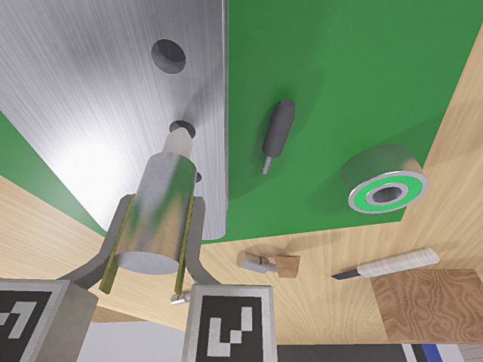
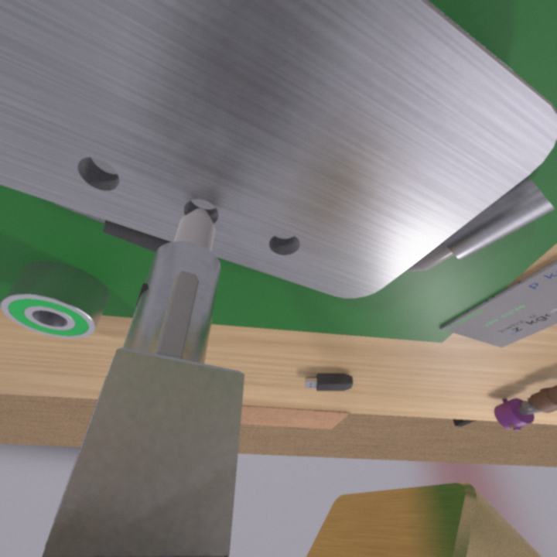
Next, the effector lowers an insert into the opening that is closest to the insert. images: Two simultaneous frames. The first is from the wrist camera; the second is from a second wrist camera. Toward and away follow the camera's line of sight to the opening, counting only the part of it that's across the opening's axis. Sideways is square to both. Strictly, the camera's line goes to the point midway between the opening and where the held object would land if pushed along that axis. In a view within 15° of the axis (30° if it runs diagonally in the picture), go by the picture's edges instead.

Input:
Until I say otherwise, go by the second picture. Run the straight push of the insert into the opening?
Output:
Yes. It's lined up and straight, so slide it straight in.
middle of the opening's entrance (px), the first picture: [182, 130]
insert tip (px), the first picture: [182, 131]
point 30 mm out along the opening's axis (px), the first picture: [165, 196]
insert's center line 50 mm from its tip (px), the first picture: [147, 264]
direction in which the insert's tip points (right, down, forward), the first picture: [0.02, -0.78, 0.62]
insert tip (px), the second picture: [201, 214]
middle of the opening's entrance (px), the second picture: [201, 213]
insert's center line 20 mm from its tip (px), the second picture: [187, 267]
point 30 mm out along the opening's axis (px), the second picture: [179, 299]
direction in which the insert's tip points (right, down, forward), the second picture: [0.02, -0.78, 0.62]
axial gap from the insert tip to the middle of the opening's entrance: 0.3 mm
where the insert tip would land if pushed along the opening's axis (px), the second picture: [201, 213]
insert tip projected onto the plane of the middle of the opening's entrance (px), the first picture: [182, 130]
